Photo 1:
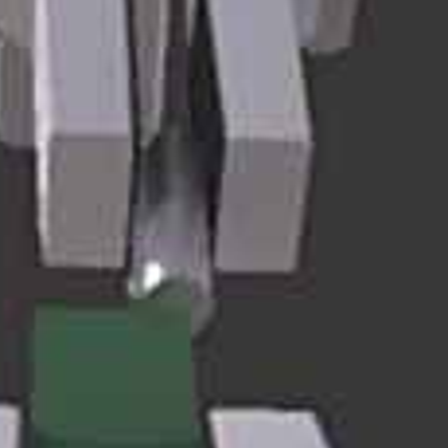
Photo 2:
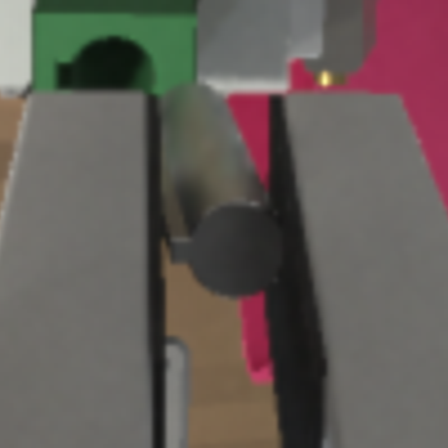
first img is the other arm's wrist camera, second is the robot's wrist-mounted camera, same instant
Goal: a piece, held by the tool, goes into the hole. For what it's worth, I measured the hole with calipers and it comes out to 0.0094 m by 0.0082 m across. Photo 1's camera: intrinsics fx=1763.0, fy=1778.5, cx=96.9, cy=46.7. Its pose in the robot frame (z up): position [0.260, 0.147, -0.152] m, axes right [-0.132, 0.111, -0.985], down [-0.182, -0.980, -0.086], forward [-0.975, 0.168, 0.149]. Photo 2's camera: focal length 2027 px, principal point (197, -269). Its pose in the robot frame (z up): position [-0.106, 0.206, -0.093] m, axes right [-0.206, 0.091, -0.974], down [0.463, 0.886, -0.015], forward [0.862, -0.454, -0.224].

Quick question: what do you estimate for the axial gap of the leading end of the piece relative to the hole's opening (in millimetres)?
7.6
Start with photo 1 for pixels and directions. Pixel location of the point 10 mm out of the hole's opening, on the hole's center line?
(107, 295)
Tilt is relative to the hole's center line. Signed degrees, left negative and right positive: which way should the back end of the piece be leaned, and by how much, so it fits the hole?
-2°
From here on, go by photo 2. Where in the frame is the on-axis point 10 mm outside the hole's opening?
(112, 123)
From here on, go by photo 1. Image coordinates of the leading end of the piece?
(176, 306)
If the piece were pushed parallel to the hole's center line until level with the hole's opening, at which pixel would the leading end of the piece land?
(180, 355)
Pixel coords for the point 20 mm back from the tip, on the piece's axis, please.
(175, 221)
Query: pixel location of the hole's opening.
(109, 359)
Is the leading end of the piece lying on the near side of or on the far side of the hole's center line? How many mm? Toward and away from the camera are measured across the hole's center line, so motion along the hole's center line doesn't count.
0.1 mm to the near side
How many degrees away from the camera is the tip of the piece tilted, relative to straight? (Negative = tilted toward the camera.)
-12°
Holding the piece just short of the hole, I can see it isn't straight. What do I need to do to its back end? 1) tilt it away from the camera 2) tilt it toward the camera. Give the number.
2
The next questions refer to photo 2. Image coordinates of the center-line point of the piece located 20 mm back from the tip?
(212, 179)
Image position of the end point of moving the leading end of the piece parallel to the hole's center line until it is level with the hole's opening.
(189, 86)
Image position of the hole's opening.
(113, 78)
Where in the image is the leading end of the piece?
(191, 120)
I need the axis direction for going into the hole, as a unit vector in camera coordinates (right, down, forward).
[-0.03, -0.25, 0.97]
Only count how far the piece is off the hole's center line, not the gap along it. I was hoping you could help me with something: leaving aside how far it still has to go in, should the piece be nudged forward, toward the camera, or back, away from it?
forward
